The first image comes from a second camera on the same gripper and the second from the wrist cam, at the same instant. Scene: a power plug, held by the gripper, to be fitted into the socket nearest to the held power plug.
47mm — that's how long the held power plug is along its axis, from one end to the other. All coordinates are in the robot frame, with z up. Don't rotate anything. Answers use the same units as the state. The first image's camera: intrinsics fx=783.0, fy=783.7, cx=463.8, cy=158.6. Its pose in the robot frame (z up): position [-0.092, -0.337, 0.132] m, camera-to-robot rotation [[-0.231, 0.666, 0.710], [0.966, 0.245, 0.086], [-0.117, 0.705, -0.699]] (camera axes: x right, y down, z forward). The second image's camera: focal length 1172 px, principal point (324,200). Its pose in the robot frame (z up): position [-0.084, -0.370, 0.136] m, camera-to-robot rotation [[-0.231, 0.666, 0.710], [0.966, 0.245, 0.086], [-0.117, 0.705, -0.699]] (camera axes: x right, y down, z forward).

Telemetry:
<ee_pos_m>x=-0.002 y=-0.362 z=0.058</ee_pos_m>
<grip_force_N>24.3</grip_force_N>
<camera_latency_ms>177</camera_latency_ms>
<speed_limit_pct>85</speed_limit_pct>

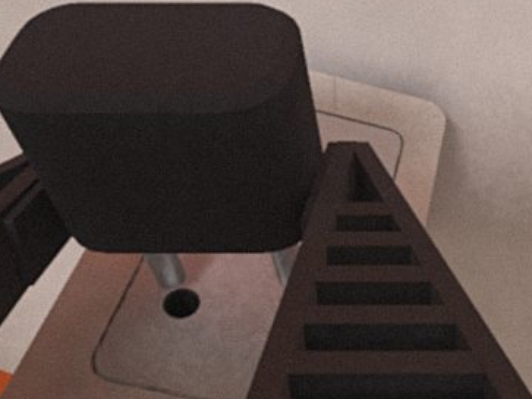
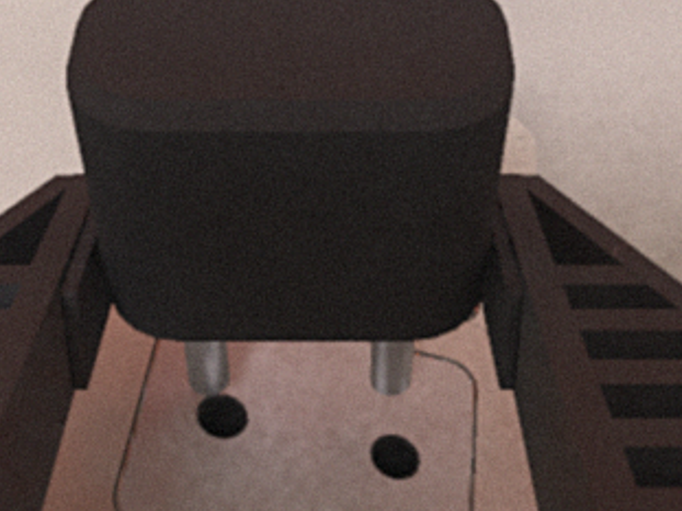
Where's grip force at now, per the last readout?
24.3 N

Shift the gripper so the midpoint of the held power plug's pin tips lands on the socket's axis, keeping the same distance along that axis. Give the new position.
x=-0.002 y=-0.359 z=0.061

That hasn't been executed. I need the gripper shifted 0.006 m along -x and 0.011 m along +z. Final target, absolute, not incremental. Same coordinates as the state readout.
x=-0.008 y=-0.362 z=0.069
